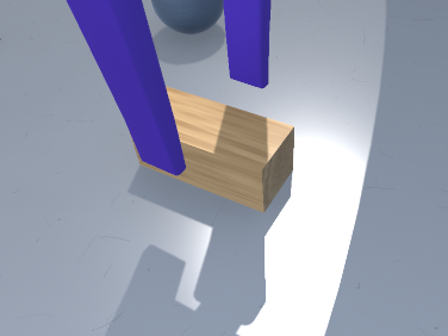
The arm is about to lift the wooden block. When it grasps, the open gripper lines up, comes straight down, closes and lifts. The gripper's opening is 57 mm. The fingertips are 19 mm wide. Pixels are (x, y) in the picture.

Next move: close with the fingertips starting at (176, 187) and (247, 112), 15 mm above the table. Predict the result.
It's held firmly, and lifts cleanly.
